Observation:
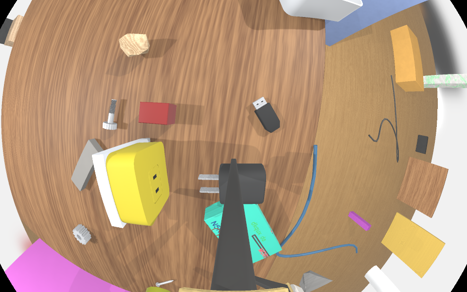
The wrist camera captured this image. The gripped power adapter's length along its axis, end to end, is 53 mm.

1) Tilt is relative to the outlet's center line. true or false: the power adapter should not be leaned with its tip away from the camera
true

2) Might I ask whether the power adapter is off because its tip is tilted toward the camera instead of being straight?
No

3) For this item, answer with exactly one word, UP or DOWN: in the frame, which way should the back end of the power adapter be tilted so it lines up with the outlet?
UP

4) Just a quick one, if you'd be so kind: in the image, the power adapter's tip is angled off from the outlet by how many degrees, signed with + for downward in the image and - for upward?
-3°
